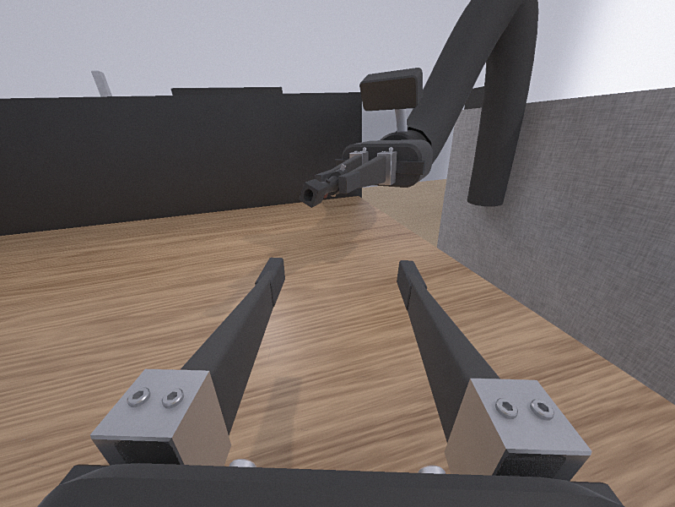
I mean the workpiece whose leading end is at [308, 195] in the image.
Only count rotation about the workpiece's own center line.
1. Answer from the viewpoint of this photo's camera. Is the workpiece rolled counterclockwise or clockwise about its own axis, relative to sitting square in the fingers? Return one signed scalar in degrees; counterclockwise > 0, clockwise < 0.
-26
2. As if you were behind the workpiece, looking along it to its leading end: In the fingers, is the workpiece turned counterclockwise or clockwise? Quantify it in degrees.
Counterclockwise, 26 degrees
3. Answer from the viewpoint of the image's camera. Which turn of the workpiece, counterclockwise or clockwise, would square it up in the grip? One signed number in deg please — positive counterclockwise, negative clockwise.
+26
